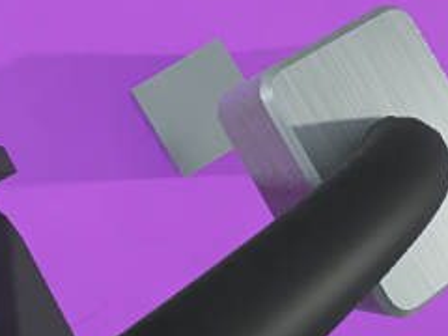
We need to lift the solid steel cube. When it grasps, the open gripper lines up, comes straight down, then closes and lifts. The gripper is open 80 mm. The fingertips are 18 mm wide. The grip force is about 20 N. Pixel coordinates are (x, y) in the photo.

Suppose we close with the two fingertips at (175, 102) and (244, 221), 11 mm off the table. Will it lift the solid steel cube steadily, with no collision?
No.
